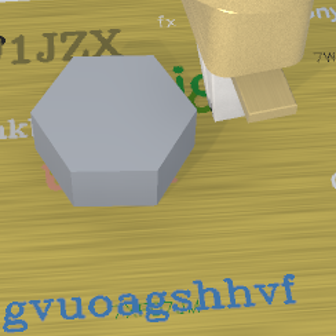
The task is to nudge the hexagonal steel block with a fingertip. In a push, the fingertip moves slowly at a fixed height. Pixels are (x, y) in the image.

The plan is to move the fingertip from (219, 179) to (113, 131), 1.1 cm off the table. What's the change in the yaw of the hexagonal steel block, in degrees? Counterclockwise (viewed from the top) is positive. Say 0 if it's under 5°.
0
